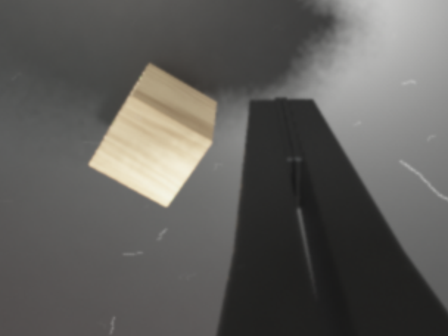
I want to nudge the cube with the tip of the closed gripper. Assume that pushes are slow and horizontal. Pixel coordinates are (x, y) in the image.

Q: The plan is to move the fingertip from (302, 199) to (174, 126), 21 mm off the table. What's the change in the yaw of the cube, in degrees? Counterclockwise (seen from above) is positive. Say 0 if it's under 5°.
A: 40
